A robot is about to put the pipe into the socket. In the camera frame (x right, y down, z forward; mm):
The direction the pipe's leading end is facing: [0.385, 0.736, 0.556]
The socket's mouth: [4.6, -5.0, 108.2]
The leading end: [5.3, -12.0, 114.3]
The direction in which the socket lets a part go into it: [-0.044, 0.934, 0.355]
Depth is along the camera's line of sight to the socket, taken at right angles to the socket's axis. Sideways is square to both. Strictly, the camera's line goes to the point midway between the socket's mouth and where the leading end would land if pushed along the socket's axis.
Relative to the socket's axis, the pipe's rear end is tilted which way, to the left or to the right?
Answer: left
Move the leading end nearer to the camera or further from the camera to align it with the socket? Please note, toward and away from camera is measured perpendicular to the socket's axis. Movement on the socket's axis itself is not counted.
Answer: nearer
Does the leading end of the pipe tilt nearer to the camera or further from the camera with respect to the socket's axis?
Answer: further
